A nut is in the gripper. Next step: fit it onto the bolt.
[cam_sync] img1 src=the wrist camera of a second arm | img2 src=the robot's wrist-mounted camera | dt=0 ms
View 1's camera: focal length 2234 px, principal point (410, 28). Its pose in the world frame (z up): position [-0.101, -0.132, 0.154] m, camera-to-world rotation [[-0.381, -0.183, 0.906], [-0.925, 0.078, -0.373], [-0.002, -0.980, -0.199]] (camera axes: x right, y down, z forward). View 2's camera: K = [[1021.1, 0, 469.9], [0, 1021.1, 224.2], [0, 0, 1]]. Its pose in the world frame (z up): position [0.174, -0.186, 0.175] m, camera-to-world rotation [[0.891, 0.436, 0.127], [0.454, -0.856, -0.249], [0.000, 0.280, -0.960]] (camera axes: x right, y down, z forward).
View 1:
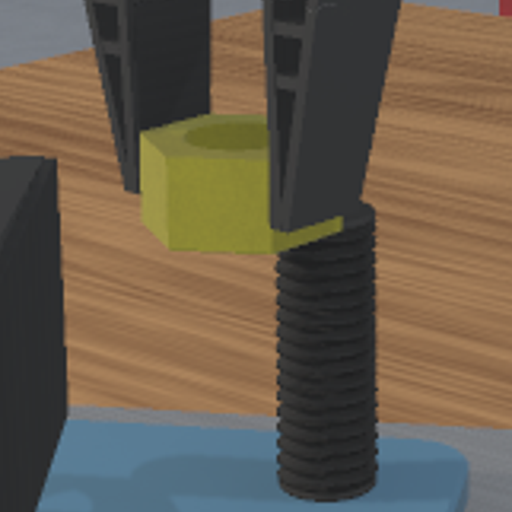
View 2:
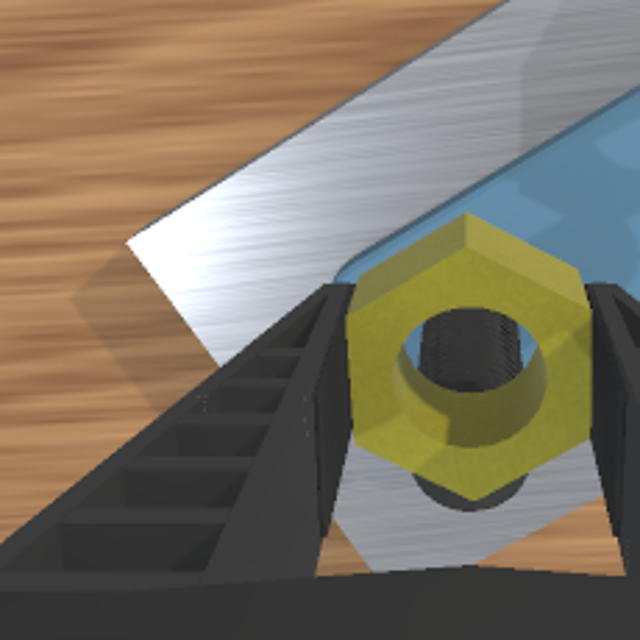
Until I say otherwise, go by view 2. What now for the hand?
Move the nut 1.8 cm away from the viewer. Then slide it straight on.
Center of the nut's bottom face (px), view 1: (240, 227)
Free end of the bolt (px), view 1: (325, 209)
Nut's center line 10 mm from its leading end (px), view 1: (239, 160)
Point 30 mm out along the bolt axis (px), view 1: (323, 14)
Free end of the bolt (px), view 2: (470, 459)
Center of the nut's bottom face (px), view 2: (470, 330)
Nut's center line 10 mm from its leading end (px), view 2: (470, 365)
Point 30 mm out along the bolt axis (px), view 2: (470, 614)
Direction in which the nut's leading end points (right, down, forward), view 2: [0.00, -0.28, 0.96]
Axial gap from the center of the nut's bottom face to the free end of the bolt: 0.1 cm
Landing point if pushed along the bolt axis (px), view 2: (470, 326)
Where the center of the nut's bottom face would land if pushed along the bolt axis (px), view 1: (241, 235)
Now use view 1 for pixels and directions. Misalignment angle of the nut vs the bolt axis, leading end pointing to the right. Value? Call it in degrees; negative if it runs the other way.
0
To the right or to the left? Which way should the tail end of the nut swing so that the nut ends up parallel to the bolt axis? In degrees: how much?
0 degrees
